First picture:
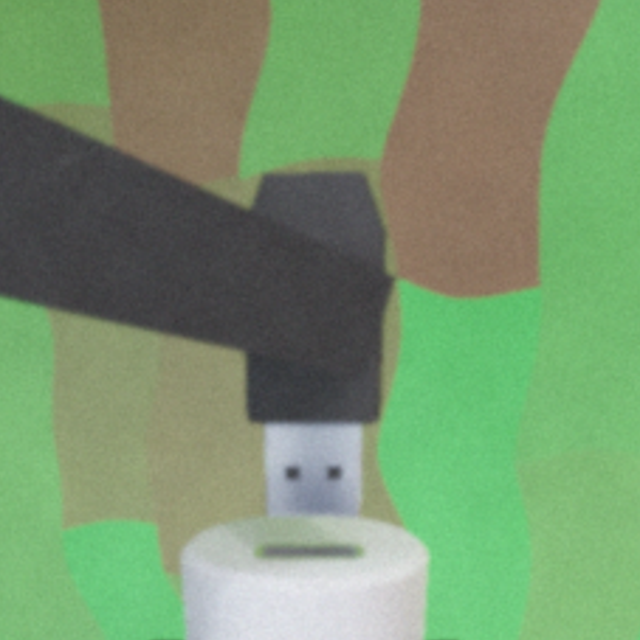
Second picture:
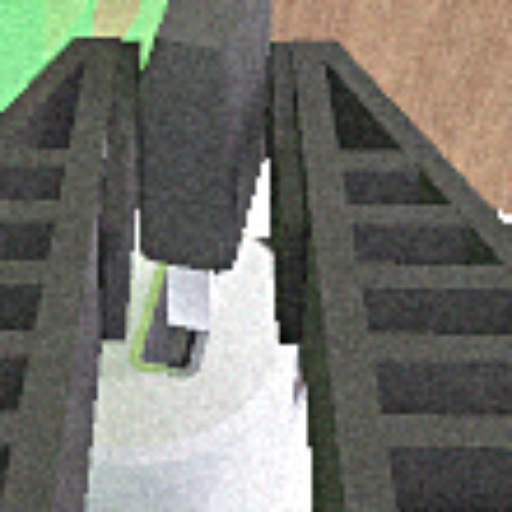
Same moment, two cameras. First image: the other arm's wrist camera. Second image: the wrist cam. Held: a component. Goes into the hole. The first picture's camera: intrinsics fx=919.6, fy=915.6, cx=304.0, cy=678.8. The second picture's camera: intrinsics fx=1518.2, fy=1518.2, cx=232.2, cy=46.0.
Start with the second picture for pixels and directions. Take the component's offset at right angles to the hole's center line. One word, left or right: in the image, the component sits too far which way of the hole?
right

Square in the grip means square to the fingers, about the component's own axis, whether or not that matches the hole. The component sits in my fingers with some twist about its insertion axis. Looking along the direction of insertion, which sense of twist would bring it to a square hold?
Counterclockwise

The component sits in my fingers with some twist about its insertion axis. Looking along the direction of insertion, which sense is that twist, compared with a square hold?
Clockwise

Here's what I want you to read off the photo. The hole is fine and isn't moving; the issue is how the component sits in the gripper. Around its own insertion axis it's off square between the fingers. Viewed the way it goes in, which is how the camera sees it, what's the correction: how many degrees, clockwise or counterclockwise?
13.0 degrees counterclockwise
